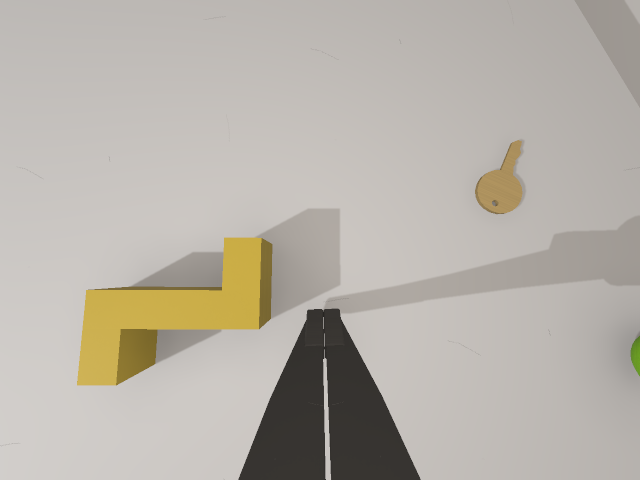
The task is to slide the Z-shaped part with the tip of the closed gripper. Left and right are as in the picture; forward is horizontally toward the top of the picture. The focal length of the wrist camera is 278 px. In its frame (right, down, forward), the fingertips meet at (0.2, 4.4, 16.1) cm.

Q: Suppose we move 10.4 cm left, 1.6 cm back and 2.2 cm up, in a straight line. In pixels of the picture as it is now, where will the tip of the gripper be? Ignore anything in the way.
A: (116, 353)

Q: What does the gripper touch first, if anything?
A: The Z-shaped part
